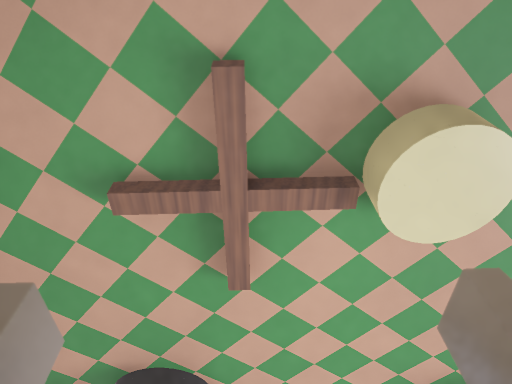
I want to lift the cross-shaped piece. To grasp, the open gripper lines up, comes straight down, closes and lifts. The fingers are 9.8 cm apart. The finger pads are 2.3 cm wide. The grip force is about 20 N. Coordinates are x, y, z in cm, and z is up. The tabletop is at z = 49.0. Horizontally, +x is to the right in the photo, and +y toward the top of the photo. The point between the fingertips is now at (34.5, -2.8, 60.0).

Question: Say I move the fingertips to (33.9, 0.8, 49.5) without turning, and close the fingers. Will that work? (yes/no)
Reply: yes

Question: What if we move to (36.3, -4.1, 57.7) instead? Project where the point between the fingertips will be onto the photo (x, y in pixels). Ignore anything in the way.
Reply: (306, 274)

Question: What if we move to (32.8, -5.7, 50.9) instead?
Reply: (215, 196)
